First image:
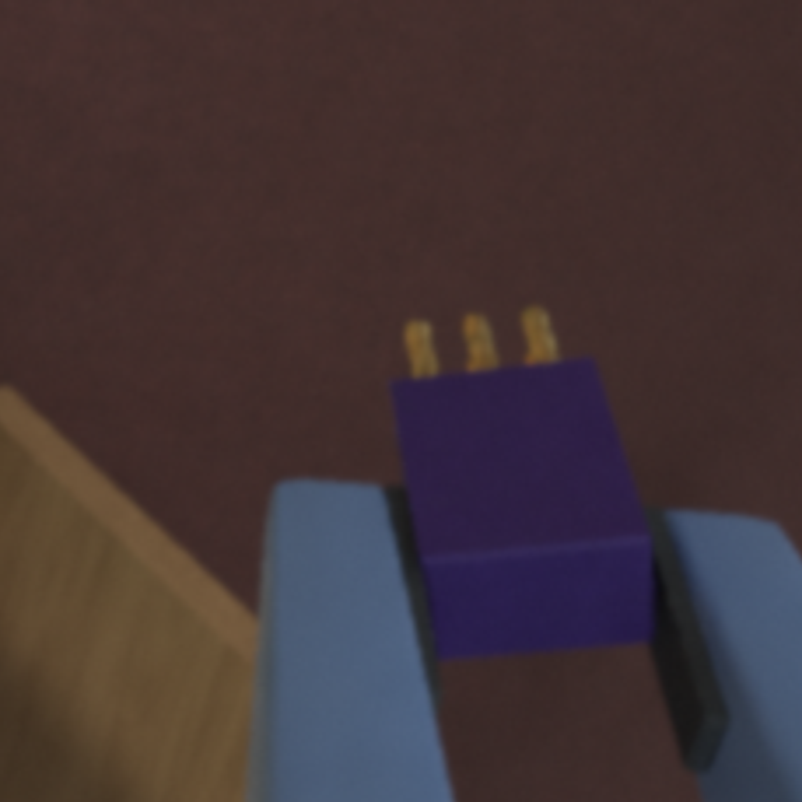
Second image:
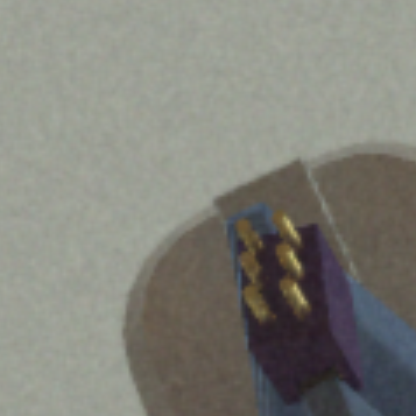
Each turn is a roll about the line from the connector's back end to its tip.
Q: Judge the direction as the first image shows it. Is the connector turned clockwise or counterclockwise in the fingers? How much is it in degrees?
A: counterclockwise, 15 degrees

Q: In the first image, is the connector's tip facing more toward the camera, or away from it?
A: away

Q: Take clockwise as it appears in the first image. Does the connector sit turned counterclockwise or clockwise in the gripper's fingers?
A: counterclockwise
